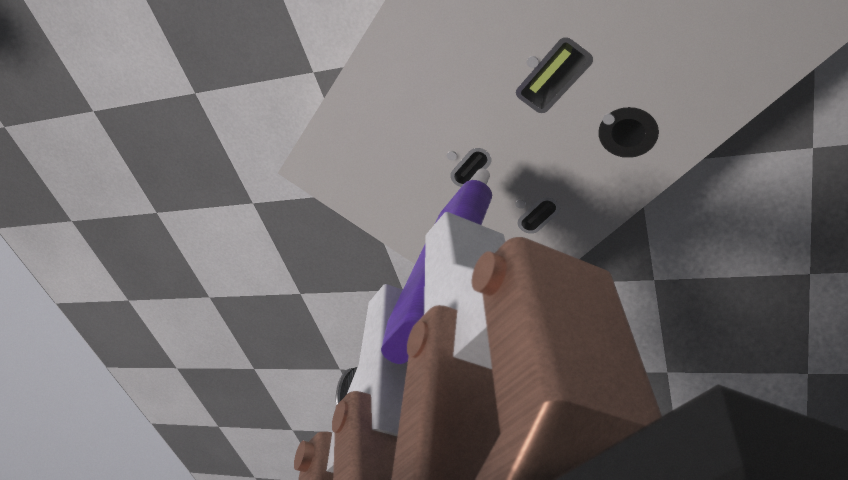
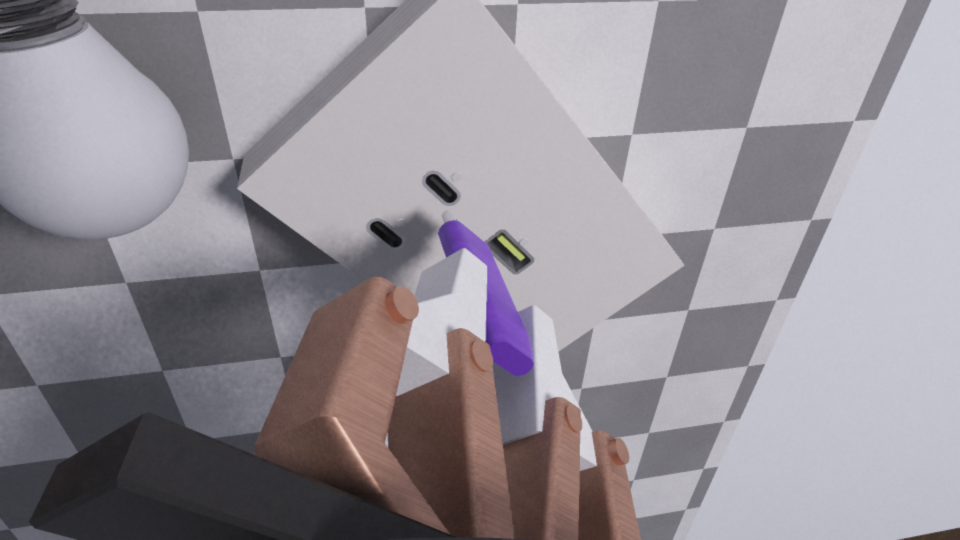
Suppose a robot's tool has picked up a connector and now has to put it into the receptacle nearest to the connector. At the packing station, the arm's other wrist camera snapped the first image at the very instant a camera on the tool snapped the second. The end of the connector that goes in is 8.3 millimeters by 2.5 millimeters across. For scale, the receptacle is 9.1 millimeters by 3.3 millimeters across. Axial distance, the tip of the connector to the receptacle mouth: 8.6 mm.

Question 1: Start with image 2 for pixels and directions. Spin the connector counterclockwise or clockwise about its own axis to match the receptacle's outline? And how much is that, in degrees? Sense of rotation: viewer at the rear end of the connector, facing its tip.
2° clockwise
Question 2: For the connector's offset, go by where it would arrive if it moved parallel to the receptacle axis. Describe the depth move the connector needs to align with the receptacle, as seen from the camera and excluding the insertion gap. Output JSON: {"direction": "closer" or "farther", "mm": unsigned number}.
{"direction": "closer", "mm": 3.6}
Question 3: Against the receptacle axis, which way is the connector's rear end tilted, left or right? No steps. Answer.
Right
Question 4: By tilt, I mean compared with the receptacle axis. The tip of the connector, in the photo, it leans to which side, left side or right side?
left
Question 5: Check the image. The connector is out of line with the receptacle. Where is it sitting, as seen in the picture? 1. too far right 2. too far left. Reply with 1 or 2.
1
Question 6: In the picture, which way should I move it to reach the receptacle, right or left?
left
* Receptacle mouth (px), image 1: [470, 168]
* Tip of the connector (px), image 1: [474, 184]
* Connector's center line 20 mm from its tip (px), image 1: [445, 250]
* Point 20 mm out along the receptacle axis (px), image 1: [446, 232]
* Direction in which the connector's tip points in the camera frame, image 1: [0.29, -0.59, 0.75]
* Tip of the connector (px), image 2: [456, 222]
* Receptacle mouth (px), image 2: [441, 188]
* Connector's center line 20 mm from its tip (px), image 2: [478, 279]
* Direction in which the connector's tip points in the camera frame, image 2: [-0.24, -0.59, 0.77]
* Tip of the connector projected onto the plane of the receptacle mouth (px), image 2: [450, 200]
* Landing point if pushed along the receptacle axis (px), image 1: [484, 158]
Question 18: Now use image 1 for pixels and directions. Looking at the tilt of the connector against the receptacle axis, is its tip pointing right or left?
Right
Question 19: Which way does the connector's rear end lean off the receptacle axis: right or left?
Left
